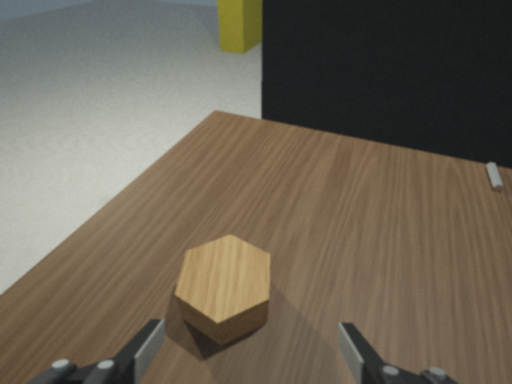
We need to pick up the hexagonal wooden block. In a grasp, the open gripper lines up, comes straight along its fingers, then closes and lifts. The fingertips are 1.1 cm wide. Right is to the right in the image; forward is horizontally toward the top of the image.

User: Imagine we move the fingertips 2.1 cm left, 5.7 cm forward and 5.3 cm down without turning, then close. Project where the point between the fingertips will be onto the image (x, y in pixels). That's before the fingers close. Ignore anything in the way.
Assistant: [223, 286]

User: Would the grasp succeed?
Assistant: Yes.

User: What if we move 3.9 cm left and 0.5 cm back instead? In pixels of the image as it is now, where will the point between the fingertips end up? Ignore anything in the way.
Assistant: [166, 342]

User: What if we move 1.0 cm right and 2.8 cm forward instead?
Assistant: [269, 279]

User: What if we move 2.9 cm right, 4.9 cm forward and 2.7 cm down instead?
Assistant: [297, 276]

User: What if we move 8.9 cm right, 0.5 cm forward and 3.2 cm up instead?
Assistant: [466, 283]
